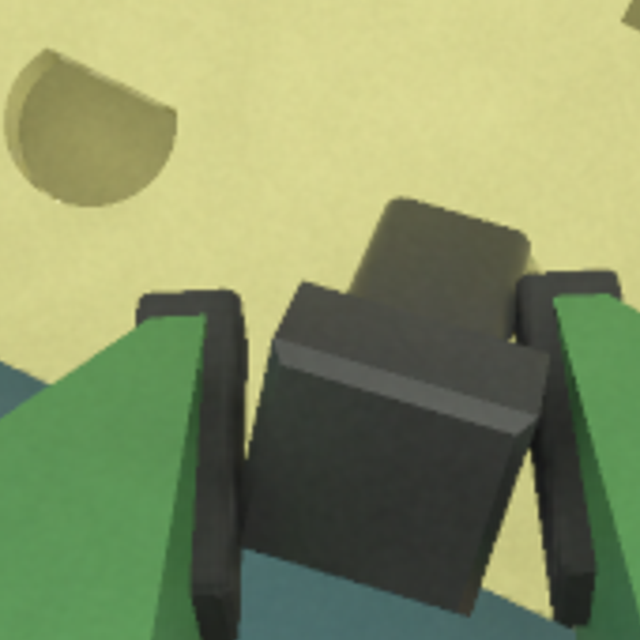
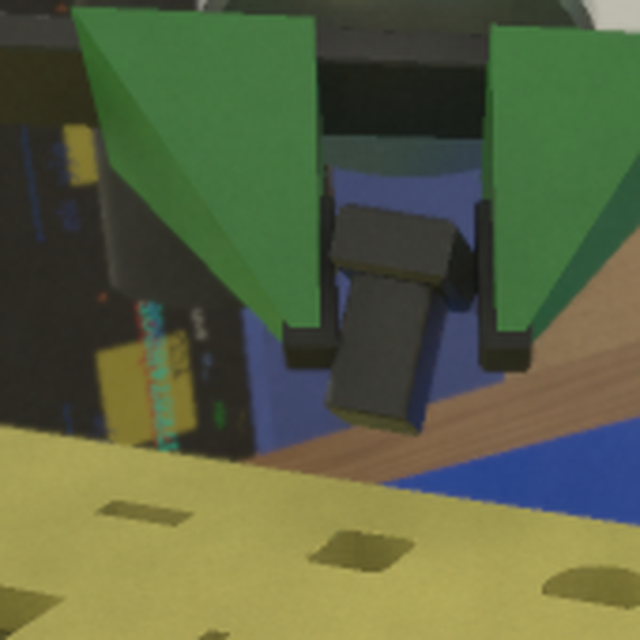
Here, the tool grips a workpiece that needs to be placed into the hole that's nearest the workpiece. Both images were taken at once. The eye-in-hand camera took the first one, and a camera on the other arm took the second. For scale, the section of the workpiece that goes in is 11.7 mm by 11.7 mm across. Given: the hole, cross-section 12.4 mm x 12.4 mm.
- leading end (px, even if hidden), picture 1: (444, 275)
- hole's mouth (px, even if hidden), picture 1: (456, 297)
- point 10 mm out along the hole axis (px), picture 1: (468, 297)
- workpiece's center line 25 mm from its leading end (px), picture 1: (381, 464)
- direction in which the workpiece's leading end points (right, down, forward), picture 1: [0.17, -0.46, 0.87]
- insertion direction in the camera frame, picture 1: [-0.08, 0.03, 1.00]
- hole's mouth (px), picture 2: (362, 549)
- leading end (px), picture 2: (372, 422)
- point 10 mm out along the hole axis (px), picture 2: (357, 485)
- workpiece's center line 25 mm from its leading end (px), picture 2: (410, 248)
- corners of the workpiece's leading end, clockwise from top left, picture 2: (323, 407), (400, 420), (420, 437), (346, 424)
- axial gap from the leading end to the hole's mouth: 20 mm
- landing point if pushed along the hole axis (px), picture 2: (382, 553)
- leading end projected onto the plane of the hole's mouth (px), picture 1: (424, 279)
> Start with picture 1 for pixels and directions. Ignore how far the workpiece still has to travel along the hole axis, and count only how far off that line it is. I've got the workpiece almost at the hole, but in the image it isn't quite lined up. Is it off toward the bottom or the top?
top
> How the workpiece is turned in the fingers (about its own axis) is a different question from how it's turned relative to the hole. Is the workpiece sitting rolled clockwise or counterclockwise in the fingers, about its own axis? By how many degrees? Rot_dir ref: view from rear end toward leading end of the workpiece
clockwise, 15°
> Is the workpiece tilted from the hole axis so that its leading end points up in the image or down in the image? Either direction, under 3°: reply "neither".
up
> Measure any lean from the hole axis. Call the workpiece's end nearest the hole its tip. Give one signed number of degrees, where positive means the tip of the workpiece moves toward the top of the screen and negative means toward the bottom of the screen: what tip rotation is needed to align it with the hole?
-29
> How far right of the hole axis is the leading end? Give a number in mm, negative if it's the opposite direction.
-3
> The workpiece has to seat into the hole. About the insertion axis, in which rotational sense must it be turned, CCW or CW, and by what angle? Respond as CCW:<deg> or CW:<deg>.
CW:11
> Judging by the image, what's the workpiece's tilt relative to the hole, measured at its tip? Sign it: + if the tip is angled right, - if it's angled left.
14°
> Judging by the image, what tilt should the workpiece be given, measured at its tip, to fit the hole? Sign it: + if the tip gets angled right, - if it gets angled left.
-14°
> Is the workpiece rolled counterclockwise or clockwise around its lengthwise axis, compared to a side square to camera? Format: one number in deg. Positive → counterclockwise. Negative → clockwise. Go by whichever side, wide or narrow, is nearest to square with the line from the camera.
+2
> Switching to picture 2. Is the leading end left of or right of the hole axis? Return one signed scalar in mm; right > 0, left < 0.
+3
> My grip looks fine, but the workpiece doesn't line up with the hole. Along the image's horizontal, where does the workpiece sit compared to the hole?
To the right of it.
